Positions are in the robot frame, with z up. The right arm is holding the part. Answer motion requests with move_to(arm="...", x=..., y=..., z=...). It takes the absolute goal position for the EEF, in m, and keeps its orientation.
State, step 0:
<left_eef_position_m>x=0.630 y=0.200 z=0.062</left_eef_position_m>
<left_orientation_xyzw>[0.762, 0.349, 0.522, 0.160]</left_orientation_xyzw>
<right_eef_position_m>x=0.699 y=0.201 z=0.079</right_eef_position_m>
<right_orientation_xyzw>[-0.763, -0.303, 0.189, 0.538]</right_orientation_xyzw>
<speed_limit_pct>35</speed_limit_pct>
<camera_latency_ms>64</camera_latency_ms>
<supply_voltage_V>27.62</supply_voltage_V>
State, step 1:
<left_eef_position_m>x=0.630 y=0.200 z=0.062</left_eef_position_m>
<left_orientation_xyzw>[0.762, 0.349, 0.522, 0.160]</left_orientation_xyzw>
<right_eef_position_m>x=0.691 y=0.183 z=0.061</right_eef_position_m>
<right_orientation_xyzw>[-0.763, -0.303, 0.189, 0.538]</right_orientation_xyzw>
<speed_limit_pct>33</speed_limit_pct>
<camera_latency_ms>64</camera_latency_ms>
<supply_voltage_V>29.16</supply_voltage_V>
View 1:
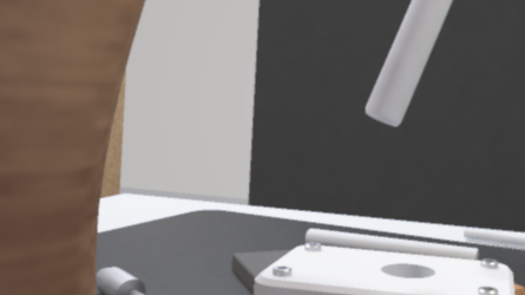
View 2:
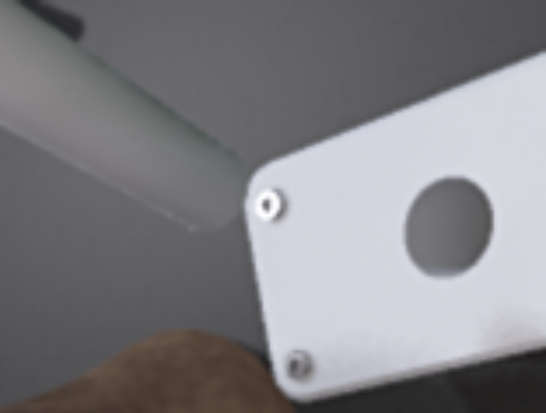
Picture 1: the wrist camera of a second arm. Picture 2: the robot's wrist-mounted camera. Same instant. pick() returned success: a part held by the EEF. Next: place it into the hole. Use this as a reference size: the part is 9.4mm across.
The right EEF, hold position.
move_to(arm="right", x=0.691, y=0.183, z=0.061)

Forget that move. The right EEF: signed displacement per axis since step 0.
x=-0.008 y=-0.018 z=-0.018
